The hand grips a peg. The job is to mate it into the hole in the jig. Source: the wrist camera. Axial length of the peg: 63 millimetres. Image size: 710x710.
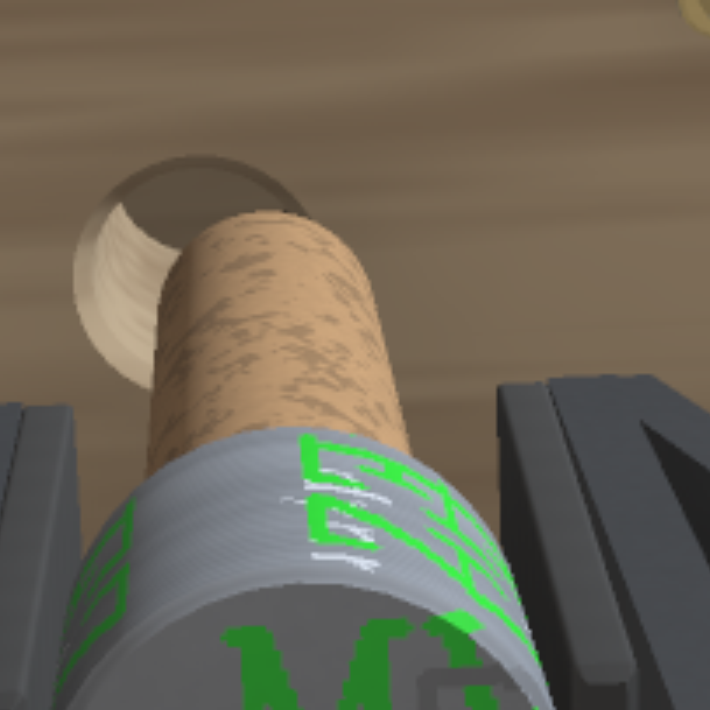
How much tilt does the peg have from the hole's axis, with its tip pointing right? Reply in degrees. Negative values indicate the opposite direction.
-1
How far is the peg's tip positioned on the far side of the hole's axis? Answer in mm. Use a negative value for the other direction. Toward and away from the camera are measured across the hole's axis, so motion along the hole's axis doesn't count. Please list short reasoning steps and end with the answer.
Tip at (266, 319), hole at (199, 278)
Gap along the axis ≈ 3.5 mm
Pushed straight in, it lands at (265, 299)
Its miss has a component of 21.3 px away from the camera
Scale that way ≈ 14.83 px/mm
Offset = 21.3 / 14.83 = 1.4 mm
Answer: 1.4
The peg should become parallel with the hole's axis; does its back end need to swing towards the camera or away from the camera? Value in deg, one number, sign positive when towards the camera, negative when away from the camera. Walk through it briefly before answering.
If it were straight, the peg would be seen about 21° from end-on
It's seen about 17° from end-on
Its back end leans 21 - 17 = 4° towards the camera, so its tip points away from the camera
Answer: -4
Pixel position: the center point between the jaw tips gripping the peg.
(291, 537)
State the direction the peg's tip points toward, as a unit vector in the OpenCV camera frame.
[-0.02, -0.07, 1.00]
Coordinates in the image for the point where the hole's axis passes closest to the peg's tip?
(198, 297)
